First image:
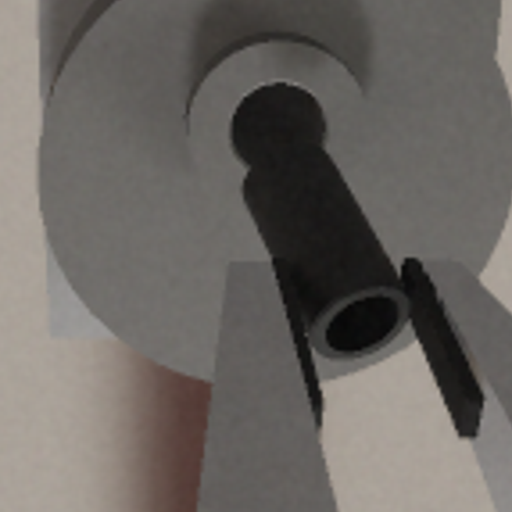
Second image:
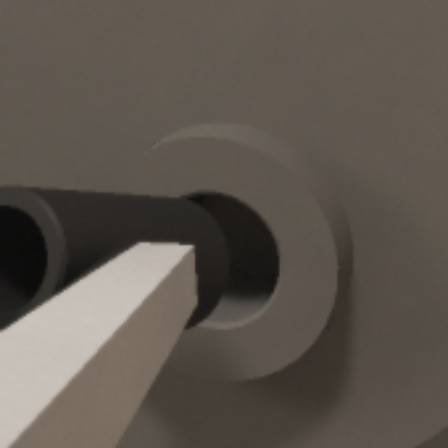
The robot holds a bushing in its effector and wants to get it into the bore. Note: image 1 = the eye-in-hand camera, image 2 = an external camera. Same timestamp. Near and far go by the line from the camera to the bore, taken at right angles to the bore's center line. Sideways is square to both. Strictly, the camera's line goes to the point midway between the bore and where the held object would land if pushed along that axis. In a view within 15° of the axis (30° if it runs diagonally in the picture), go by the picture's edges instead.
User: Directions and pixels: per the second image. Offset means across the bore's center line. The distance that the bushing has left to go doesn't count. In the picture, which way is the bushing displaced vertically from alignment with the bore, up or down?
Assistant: Up

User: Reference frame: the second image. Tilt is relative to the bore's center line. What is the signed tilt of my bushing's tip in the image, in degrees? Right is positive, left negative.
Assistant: 15°

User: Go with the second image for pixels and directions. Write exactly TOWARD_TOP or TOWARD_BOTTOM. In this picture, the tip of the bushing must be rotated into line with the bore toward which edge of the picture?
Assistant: TOWARD_TOP
